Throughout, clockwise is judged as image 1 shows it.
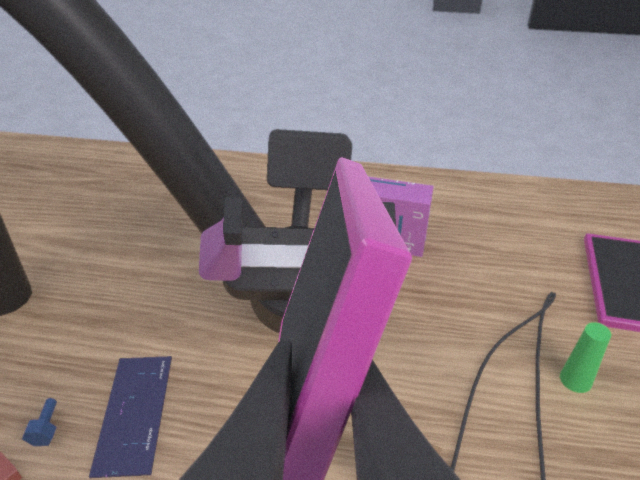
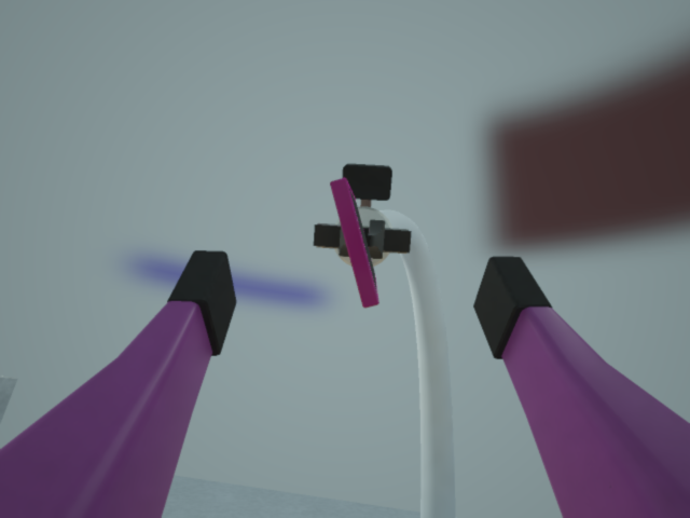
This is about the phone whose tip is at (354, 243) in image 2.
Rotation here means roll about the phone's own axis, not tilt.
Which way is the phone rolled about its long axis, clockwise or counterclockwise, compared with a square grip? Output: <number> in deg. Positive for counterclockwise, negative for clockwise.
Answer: -19
